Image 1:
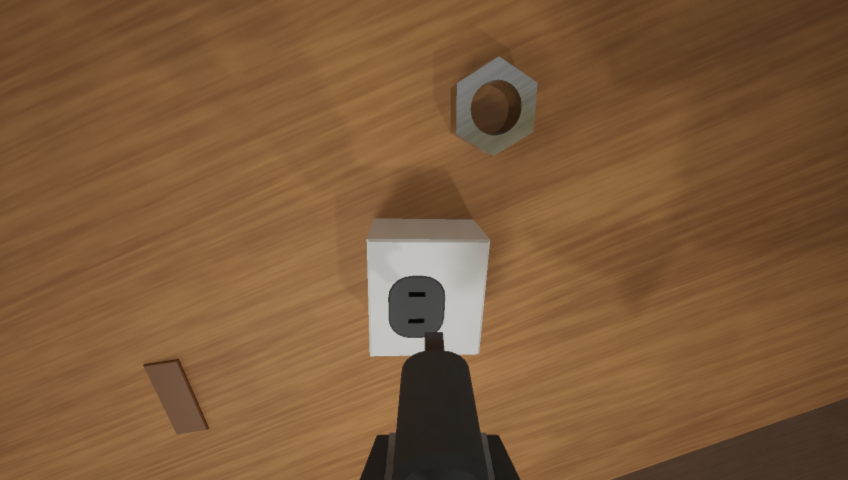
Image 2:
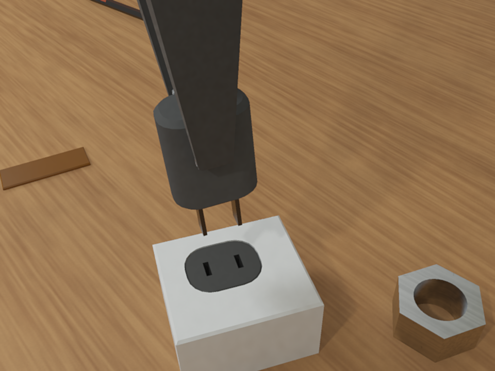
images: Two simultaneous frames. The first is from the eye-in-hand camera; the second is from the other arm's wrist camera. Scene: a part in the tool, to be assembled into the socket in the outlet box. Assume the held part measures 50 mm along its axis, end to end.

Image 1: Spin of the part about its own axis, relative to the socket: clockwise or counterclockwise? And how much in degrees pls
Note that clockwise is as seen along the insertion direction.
Counterclockwise, 2°
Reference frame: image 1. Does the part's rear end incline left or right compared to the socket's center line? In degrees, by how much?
Left, 4°
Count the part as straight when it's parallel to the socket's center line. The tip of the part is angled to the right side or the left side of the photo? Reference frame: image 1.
It is angled to the right side.
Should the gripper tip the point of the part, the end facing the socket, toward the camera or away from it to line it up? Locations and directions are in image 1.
Away from it
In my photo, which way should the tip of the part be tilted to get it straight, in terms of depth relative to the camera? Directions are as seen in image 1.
Away from the camera
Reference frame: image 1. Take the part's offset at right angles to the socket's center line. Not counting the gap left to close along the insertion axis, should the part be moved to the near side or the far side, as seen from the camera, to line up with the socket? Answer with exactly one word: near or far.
near
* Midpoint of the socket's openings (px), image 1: x=416, y=307
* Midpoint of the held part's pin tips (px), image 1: x=433, y=348
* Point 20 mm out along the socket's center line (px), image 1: x=419, y=335
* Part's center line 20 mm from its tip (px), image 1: x=435, y=393
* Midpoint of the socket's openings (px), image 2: x=223, y=265
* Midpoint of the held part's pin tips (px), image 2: x=220, y=225
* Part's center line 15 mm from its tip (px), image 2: x=215, y=192
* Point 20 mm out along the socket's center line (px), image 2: x=220, y=229
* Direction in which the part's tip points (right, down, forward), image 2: [0.09, 0.78, 0.62]
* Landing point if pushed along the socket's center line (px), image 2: x=224, y=274
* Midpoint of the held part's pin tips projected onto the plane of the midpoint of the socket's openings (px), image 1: x=427, y=309
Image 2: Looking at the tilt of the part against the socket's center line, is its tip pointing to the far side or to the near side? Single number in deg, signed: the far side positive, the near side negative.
-3
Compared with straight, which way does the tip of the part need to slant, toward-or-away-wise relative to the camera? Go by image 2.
Away from the camera
